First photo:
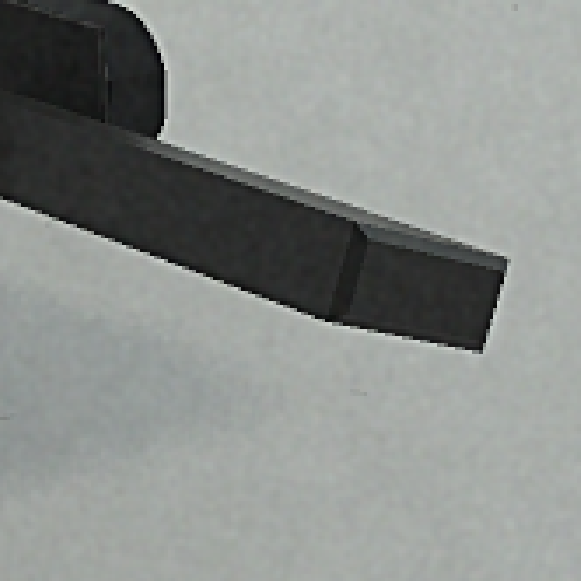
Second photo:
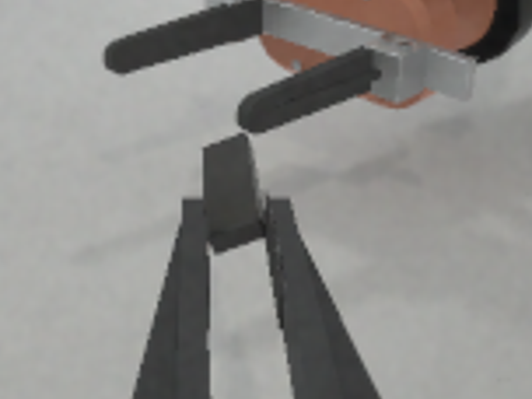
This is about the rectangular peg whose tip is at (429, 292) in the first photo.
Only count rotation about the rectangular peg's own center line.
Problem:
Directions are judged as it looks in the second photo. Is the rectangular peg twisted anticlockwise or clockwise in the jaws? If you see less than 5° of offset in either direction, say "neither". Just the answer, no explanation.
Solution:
anticlockwise
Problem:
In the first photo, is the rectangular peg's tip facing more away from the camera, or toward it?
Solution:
toward
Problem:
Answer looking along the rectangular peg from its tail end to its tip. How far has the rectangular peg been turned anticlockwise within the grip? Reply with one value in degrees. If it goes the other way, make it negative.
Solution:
22.1
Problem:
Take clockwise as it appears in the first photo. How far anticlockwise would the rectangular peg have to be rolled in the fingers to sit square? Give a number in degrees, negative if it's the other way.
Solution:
22.1
